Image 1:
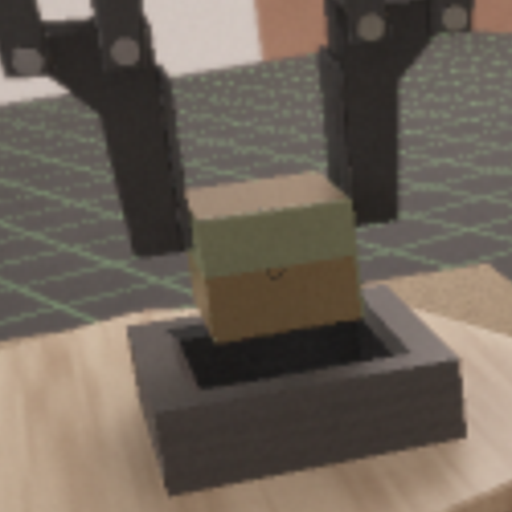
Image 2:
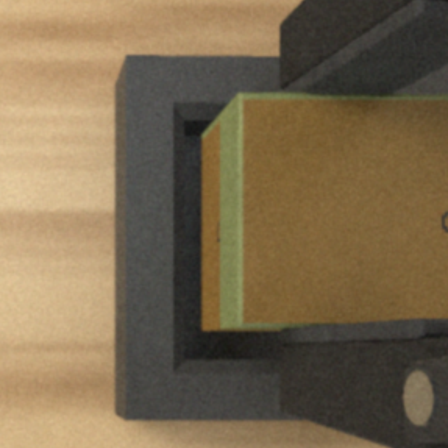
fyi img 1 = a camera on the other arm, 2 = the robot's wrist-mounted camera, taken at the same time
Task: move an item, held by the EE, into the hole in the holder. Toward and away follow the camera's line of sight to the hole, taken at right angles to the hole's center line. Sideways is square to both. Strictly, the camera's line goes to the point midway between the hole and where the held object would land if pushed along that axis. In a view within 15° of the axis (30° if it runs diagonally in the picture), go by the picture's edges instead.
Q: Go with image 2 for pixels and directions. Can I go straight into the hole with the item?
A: Yes. It's lined up and straight, so push it straight in.
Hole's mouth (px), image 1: [283, 341]
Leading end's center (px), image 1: [278, 311]
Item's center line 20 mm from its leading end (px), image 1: [263, 207]
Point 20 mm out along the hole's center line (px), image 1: [269, 237]
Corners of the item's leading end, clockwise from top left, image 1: [197, 304], [332, 282], [363, 318], [217, 344]
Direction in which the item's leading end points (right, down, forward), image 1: [0.07, 0.94, 0.34]
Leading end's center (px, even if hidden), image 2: [298, 233]
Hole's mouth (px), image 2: [307, 238]
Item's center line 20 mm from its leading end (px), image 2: [348, 212]
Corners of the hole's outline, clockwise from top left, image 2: [186, 116], [427, 118], [427, 359], [186, 359]
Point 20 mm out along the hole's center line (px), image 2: [356, 218]
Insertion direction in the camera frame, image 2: [-0.03, 0.00, 1.00]
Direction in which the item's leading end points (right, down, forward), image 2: [-0.03, -0.01, 1.00]
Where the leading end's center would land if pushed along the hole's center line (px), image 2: [288, 237]
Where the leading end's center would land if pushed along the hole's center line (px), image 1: [281, 336]
